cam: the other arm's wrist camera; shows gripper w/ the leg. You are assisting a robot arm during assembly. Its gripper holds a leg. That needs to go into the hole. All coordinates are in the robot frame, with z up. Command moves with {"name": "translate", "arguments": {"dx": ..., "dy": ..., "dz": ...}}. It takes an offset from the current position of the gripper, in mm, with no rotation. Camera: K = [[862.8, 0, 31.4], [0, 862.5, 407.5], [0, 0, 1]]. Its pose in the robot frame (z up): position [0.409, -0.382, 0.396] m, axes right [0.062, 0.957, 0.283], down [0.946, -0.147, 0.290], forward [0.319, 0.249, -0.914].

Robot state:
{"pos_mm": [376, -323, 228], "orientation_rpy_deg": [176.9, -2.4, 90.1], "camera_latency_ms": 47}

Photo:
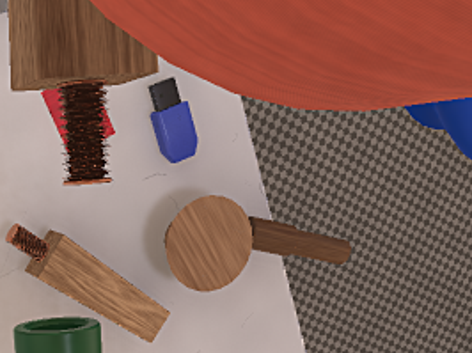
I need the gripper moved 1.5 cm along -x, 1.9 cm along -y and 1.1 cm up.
{"name": "translate", "arguments": {"dx": -15, "dy": -19, "dz": 11}}
